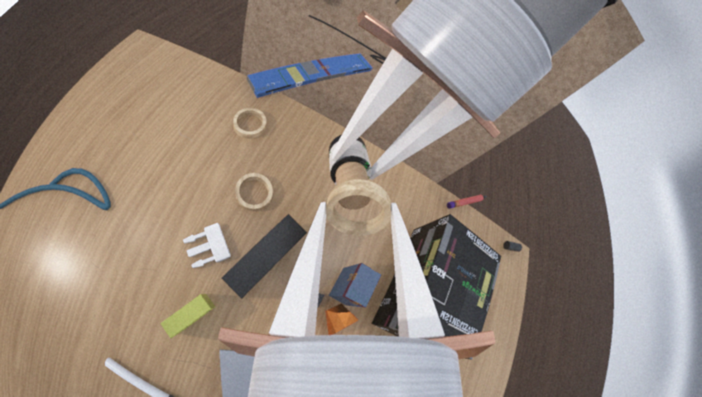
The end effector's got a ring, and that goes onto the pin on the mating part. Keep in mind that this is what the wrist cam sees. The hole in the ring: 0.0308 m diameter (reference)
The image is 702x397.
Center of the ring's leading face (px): [358, 204]
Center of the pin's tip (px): [355, 198]
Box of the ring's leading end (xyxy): [327, 179, 390, 225]
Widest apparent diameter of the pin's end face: 30 px
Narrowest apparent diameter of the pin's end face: 22 px
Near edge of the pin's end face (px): [353, 187]
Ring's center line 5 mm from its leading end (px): [358, 209]
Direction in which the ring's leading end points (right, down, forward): [0.07, -0.67, 0.74]
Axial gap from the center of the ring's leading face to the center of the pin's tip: 0.003 m
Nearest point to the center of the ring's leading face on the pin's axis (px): [355, 202]
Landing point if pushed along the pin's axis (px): [358, 200]
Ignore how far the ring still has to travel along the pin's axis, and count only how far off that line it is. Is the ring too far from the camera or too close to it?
Too far from the camera, by 2 mm.
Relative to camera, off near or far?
Far
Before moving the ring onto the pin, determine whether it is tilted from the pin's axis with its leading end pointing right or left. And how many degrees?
9.0° right
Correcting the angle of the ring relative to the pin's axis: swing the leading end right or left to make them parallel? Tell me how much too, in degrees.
9.0° left
